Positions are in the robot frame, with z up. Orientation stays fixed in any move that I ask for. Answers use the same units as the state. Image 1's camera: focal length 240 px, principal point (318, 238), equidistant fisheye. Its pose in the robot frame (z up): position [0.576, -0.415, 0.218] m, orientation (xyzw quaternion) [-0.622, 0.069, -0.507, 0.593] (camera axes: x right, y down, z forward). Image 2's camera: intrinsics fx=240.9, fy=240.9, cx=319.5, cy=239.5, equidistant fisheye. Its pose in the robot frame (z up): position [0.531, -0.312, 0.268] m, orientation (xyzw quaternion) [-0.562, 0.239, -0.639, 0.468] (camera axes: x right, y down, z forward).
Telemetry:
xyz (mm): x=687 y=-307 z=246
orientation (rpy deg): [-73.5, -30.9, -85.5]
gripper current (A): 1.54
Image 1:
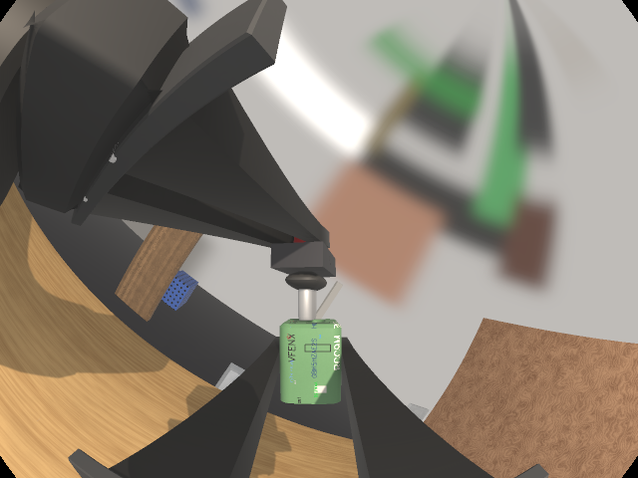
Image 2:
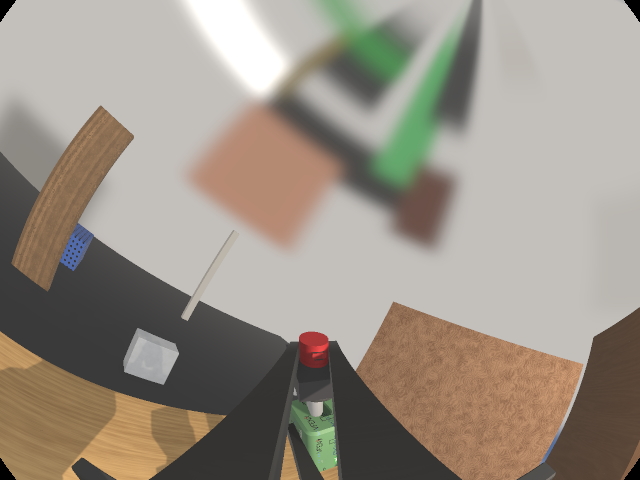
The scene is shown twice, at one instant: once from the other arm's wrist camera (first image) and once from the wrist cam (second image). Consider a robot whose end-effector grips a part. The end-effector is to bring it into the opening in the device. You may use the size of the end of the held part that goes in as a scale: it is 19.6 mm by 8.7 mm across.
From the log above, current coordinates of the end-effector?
x=687 y=-307 z=246

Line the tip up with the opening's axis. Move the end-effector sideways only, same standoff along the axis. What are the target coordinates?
x=691 y=-310 z=249

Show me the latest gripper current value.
1.54 A
